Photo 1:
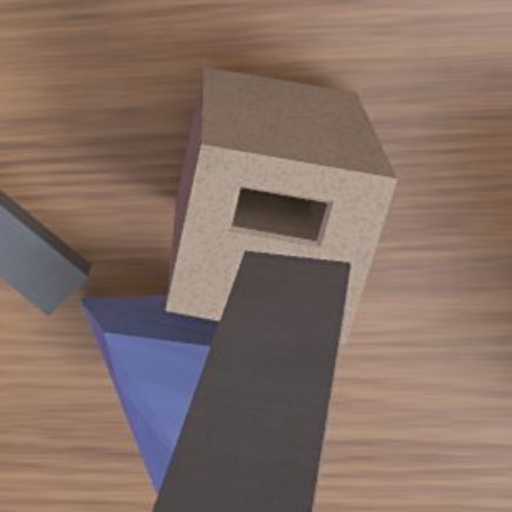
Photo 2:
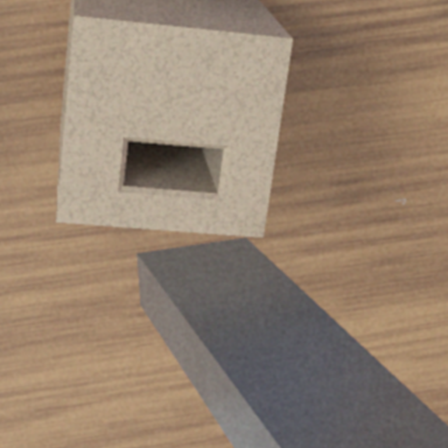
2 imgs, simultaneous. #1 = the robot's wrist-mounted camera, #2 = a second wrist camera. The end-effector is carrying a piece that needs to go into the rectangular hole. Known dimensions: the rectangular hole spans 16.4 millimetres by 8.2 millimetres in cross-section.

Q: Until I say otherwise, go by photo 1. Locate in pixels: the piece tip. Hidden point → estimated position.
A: [295, 278]
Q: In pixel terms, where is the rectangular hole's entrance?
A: [279, 216]
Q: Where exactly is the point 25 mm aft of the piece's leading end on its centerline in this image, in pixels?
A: [273, 364]
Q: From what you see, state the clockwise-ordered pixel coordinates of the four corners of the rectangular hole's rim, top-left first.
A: [240, 188], [328, 204], [317, 243], [231, 227]
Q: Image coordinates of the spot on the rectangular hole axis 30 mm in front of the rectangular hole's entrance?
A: [289, 285]
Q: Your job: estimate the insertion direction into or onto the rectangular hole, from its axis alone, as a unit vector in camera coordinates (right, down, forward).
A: [0.16, -0.43, 0.89]
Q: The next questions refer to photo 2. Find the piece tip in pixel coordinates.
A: [193, 271]
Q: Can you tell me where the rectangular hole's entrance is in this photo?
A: [173, 169]
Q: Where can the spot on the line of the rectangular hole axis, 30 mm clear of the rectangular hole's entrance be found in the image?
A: [190, 233]
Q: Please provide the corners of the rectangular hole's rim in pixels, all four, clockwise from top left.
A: [128, 142], [224, 150], [218, 195], [123, 187]
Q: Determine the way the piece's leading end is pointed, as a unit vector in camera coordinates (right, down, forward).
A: [-0.31, -0.25, 0.92]
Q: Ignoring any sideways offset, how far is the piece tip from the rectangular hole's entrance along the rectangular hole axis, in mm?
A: 35.1 mm
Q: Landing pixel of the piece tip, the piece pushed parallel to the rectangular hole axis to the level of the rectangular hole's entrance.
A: [173, 190]
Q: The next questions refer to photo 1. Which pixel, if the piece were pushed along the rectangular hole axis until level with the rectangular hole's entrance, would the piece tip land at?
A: [281, 197]
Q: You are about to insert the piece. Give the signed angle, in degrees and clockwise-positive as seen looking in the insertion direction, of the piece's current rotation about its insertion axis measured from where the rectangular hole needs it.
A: -9°
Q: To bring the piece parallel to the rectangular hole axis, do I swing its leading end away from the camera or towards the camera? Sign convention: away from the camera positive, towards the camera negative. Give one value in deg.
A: +1
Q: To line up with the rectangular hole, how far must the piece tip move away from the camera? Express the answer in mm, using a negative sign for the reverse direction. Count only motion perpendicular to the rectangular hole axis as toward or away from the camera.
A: +3.6
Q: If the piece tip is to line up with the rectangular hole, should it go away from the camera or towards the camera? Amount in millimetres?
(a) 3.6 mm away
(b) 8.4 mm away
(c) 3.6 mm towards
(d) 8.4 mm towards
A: a
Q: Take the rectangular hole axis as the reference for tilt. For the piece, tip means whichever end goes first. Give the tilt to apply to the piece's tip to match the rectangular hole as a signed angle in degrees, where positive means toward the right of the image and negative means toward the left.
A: -11°
